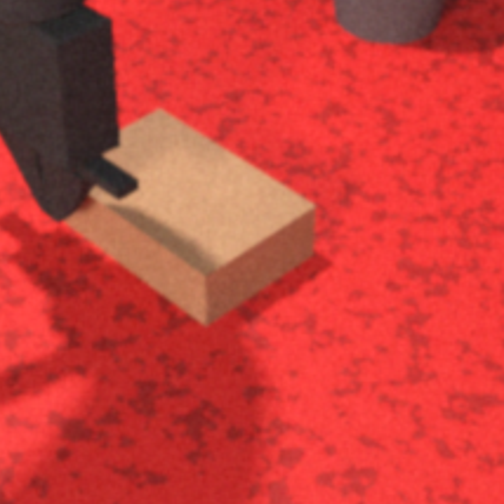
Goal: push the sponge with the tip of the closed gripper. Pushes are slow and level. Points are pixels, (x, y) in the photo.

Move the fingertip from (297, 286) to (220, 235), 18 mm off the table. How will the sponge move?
It slides along with almost no turn.
